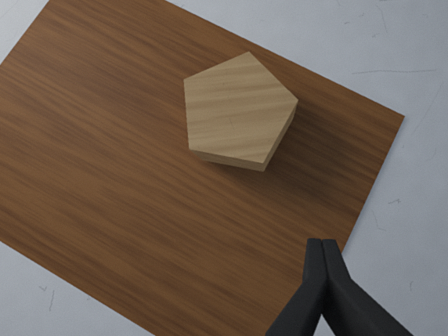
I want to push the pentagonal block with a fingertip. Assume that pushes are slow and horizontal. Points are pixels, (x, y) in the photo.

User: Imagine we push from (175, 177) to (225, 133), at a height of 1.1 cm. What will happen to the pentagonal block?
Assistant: It slides along with almost no turn.
